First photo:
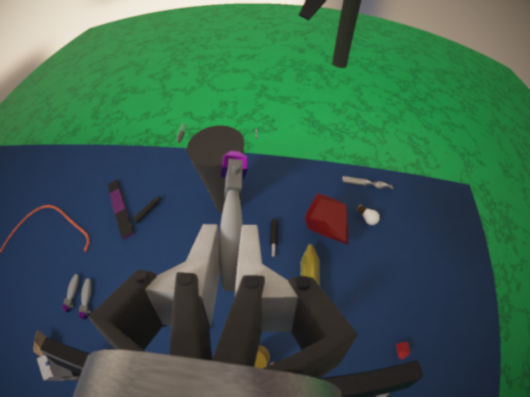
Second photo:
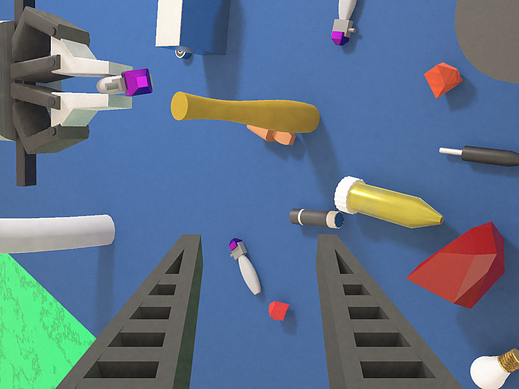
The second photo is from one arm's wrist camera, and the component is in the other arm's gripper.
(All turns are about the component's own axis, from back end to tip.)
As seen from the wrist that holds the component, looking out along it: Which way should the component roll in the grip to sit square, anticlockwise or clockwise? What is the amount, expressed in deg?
13° anticlockwise
